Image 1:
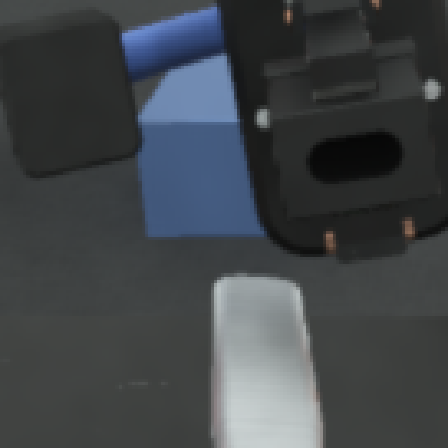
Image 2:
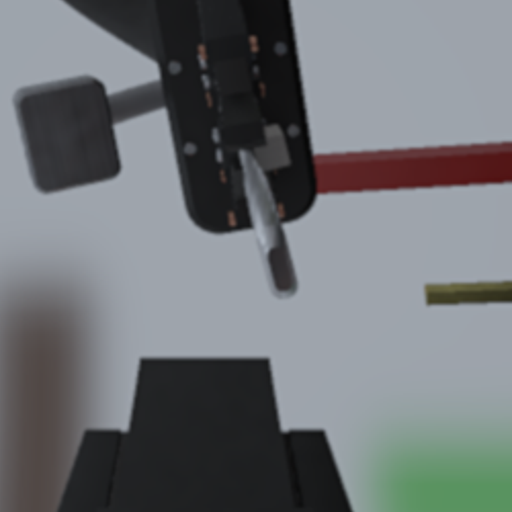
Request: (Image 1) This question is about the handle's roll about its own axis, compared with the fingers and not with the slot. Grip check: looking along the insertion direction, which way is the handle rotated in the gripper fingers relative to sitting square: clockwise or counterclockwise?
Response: Clockwise

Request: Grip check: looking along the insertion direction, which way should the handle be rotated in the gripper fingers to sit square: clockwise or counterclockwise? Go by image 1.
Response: Counterclockwise

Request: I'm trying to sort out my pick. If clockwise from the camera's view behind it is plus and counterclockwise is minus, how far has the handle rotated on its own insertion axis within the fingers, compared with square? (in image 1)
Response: 5°

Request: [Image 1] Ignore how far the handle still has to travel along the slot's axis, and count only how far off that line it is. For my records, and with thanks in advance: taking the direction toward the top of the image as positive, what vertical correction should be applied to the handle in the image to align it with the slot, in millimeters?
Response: +15 mm

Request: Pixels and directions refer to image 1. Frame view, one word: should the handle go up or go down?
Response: up

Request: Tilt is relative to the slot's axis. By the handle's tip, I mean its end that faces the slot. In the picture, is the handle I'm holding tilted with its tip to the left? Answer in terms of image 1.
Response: Yes

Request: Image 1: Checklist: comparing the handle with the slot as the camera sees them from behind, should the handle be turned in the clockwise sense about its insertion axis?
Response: No

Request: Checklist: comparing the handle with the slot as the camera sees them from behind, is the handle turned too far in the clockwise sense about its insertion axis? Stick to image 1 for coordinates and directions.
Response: Yes

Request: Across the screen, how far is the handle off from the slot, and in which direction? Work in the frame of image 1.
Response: 15 mm to the left

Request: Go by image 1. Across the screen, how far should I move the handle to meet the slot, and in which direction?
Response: 15 mm to the right
